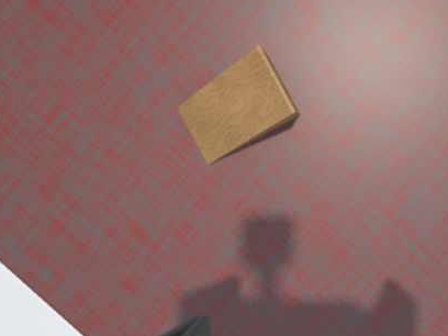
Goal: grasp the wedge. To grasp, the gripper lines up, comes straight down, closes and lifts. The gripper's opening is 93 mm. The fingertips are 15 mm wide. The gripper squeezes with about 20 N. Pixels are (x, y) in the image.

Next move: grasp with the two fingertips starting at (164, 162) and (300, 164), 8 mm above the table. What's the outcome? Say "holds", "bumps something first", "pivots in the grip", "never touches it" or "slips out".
slips out
